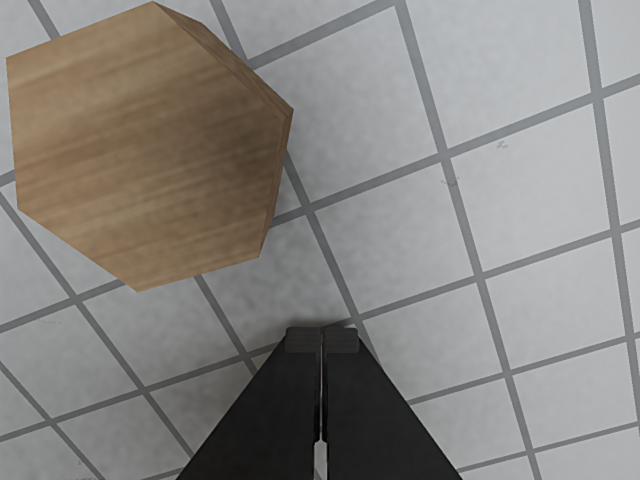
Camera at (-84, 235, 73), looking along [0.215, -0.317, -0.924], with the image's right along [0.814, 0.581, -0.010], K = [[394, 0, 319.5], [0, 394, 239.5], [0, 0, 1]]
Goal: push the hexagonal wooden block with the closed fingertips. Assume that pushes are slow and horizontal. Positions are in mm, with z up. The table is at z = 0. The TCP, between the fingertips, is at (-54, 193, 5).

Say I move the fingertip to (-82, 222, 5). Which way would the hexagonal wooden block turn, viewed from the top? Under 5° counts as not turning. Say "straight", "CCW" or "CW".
CCW

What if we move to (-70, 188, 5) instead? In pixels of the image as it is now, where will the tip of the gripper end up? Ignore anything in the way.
(243, 323)

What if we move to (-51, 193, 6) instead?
(332, 351)
